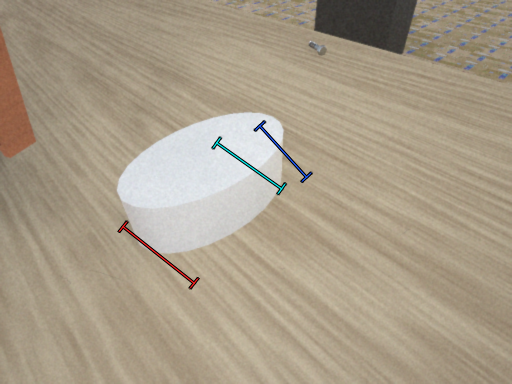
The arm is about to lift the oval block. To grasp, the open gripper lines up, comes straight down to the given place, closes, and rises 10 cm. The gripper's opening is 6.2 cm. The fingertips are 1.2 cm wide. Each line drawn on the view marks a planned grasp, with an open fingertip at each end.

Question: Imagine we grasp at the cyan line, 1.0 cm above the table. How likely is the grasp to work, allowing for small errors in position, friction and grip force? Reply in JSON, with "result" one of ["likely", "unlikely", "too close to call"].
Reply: {"result": "likely"}
